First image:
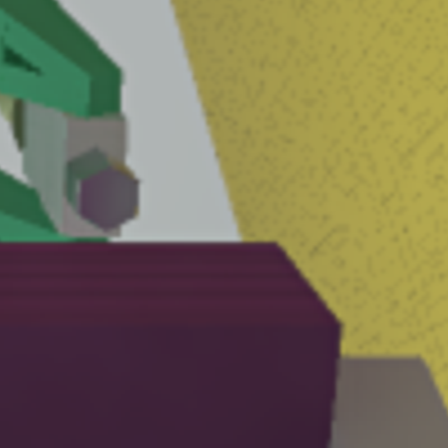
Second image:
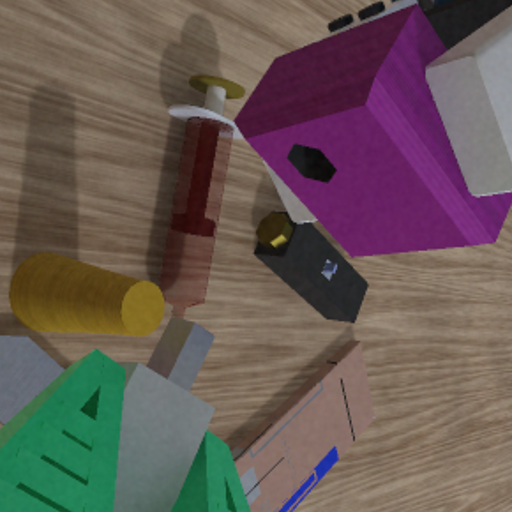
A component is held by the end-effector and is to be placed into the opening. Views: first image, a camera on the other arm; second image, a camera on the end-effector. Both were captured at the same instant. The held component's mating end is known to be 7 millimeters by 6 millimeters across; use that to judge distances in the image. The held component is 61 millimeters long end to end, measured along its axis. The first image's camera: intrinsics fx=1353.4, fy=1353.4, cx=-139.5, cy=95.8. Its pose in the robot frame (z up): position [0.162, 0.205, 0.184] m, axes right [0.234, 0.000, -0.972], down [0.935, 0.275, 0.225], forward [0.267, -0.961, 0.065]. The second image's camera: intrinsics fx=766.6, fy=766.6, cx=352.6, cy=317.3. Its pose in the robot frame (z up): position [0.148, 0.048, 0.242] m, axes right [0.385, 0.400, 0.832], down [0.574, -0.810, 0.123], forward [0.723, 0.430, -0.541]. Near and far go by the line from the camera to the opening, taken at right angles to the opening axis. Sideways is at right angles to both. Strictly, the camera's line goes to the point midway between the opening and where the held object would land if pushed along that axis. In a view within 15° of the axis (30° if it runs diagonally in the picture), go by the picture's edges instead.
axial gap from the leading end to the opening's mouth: 29 mm

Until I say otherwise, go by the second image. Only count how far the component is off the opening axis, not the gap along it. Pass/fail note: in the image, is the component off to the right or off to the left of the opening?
Off to the left

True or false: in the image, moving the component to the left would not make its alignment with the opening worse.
False
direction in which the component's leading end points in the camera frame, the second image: [0.34, -0.86, 0.37]
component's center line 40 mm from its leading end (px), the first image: (51, 117)

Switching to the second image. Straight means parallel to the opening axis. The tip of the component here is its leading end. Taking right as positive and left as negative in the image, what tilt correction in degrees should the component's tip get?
5°

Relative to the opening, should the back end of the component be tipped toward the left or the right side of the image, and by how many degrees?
Toward the left side, 5 degrees

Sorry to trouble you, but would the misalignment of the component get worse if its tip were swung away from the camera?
No

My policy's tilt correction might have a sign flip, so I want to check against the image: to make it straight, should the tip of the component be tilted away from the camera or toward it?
The tip should be tilted away from the camera.
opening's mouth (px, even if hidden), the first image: (125, 340)
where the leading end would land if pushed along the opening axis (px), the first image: (176, 332)
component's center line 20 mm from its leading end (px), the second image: (121, 475)

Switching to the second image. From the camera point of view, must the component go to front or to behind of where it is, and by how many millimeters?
To front, 3 mm

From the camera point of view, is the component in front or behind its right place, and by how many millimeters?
Behind, 3 mm
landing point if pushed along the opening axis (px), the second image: (291, 164)
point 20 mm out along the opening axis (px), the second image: (246, 274)
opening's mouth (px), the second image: (311, 163)
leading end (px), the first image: (108, 199)
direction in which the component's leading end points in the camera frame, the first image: [0.00, 0.18, -0.98]
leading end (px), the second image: (192, 329)

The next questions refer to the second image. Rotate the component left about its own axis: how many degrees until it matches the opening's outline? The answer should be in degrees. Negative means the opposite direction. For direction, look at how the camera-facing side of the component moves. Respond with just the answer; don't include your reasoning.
-1

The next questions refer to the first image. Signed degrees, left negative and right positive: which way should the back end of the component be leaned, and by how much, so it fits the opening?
+2°

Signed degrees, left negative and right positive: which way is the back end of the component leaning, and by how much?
-2°
